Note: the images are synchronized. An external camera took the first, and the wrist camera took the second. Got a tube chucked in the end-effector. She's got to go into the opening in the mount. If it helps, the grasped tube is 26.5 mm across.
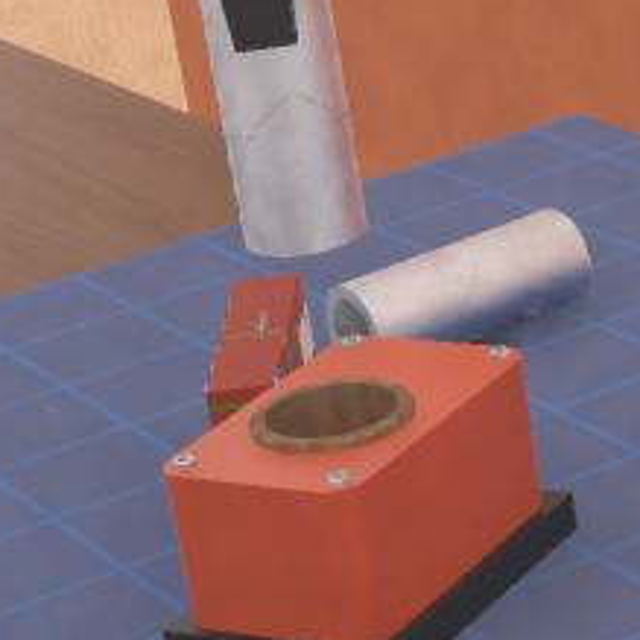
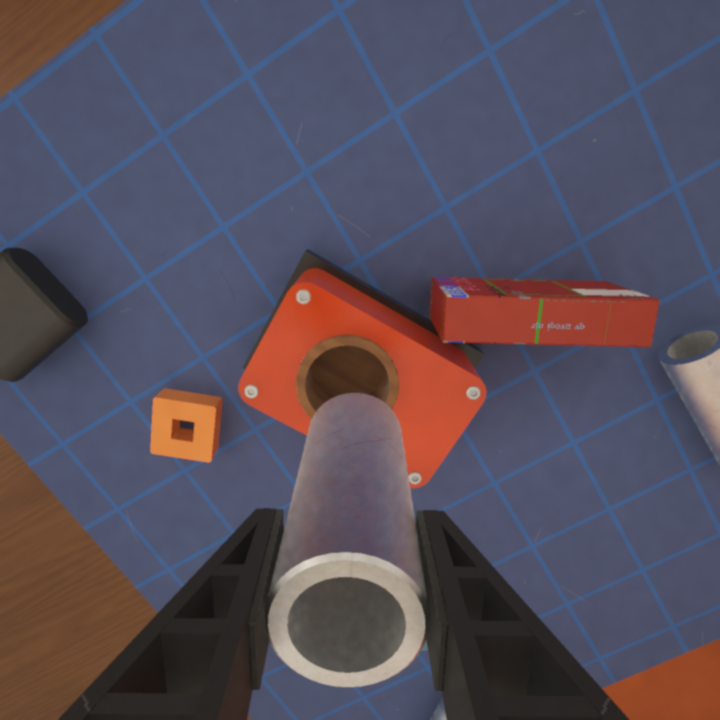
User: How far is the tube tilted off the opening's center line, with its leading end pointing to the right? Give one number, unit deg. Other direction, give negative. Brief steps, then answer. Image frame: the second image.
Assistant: Leading end at (355, 436)
50 mm back along its center line: (350, 547)
If it were straight, that would be at (350, 547)
The difference has a component of 0.0 px to the right
At about 5.14 px/mm, that's 0.0 / 5.14 = 0.0 mm
Its rear end leans asin(0.0 / 50) = 0° that way
Answer: 0
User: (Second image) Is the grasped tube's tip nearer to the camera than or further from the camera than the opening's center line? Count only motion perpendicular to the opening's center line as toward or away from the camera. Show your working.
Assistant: The second image: leading end at (355, 436), opening at (347, 386)
The first image: leading end at (306, 234), opening at (331, 410)
Let g be the gap along the axis, d the offset away from the second image's camera, and s the offset to the right in the second image
s ≈ 3.5 mm
In the second image it looks 14.0 mm out along the axis: 0.34 g + 0.94 d - 0.03 s = 14.0
In the first image it looks 37.6 mm out along the axis: 0.93 g - 0.07 d + 0.36 s = 37.6
Solving: g = 39.1 mm, d = 0.8 mm
Answer: further
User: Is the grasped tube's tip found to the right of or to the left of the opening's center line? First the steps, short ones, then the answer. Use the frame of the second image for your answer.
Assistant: Leading end at (355, 436), opening at (347, 386)
Gap along the axis ≈ 39.1 mm
Pushed straight in, it lands at (357, 389)
Its miss has a component of 9.9 px to the right
Scale that way ≈ 2.83 px/mm
Offset = 9.9 / 2.83 = 3.5 mm
Answer: right
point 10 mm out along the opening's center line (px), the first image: (323, 367)
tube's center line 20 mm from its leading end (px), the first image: (290, 144)
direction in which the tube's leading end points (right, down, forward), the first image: [0.13, 0.87, 0.47]
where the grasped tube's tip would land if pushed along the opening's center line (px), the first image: (336, 403)
